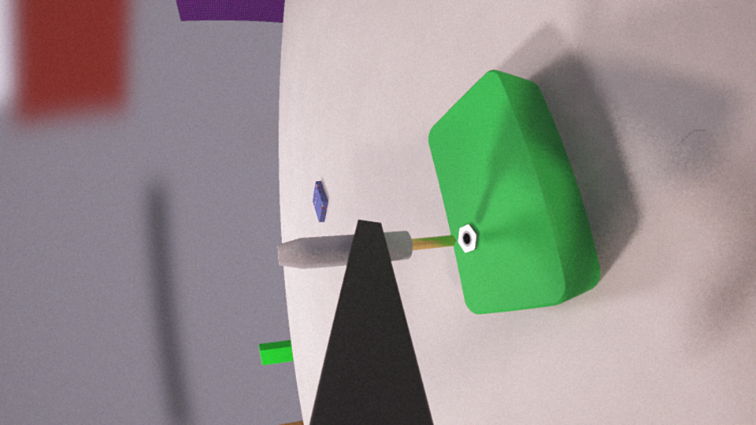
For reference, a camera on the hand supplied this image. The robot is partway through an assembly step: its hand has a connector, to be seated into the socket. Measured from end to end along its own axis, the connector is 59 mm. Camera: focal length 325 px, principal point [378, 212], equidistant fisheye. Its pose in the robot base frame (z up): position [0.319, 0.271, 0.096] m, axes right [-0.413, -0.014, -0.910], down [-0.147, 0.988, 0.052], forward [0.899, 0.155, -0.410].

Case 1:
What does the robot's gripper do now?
Swing the connector's tail end 5.4 deg closer to the camera, pivoting on its leading end. Then guide it straight in.
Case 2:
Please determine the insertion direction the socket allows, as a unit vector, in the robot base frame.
[0.00, 0.00, -1.00]
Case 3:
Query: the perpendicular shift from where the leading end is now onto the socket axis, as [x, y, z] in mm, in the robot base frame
[0.0, -0.1, 0.0]
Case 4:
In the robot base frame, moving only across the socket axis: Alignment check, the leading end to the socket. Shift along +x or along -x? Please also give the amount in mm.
0.0 mm
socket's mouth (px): [466, 238]
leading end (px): [453, 240]
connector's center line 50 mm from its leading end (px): [307, 253]
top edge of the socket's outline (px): [466, 232]
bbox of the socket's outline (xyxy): [463, 232, 470, 244]
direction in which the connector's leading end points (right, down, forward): [0.95, -0.05, 0.32]
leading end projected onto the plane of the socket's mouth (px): [466, 238]
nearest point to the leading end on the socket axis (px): [453, 240]
